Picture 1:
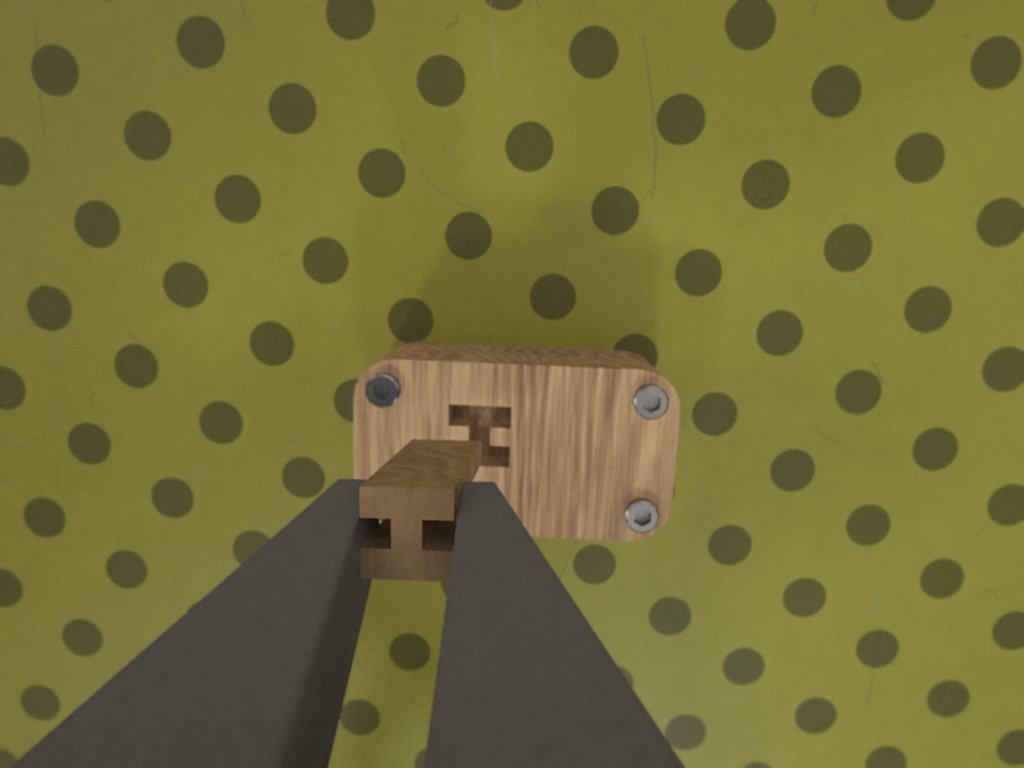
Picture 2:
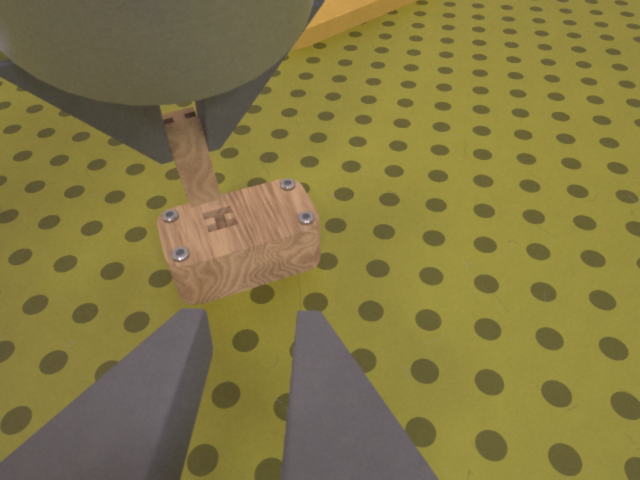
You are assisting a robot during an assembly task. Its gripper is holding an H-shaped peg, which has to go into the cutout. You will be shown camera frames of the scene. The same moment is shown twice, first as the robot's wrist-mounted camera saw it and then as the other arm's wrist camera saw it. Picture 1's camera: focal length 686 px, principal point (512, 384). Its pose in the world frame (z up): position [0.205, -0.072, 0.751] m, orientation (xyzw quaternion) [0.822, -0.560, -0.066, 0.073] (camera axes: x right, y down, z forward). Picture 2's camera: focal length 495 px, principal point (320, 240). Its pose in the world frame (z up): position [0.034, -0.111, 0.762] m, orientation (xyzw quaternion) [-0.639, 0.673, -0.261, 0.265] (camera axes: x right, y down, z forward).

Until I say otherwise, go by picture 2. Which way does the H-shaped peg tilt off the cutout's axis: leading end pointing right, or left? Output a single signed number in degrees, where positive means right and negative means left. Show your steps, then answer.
Leading end at (202, 194)
20 mm back along its center line: (187, 145)
If it were straight, that would be at (191, 147)
The difference has a component of 2.7 px left
At about 3.16 px/mm, that's 2.7 / 3.16 = 0.9 mm
Its rear end leans asin(0.9 / 20) = 3° that way, so its leading end points right
Answer: 3

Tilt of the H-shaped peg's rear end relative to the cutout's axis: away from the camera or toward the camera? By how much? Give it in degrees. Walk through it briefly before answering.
Leading end at (202, 194)
20 mm back along its center line: (187, 145)
If it were straight, that would be at (191, 147)
The difference has a component of 3.1 px away from the camera
At about 1.77 px/mm, that's 3.1 / 1.77 = 1.8 mm
Its rear end leans asin(1.8 / 20) = 5° that way, so its leading end points toward the camera
Answer: away, 5°

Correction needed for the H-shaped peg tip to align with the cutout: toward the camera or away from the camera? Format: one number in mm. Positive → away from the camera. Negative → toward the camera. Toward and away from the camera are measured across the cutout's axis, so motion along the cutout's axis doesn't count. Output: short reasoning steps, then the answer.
Picture 2: leading end at (202, 194), cutout at (219, 218)
Picture 1: leading end at (446, 474), cutout at (479, 436)
Let g be the gap along the axis, d the offset away from picture 2's camera, and s the offset to the right in picture 2
s ≈ -3.8 mm
In picture 2 it looks 9.5 mm out along the axis: 0.74 g + 0.67 d + 0.01 s = 9.5
In picture 1 it looks 7.1 mm out along the axis: 0.28 g - 0.95 d - 0.15 s = 7.1
Solving: g = 15.1 mm, d = -2.4 mm
Answer: 2.4

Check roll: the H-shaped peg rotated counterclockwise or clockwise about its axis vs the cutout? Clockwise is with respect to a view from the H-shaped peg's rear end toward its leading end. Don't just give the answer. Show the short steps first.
Across its leading end, its midline runs from (187, 199) to (217, 190)
Matched to the cutout, that would run from (187, 199) to (218, 190)
So it's rolled about 2° counterclockwise
Answer: counterclockwise

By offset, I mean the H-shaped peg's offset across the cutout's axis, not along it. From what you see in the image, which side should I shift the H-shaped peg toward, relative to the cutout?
The right

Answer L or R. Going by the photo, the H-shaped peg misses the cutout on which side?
L
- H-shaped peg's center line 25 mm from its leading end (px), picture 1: (415, 521)
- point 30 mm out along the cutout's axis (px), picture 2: (204, 154)
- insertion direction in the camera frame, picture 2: [0.02, 0.69, 0.72]
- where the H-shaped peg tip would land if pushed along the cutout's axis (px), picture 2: (210, 225)
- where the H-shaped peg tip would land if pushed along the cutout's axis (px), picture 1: (456, 446)
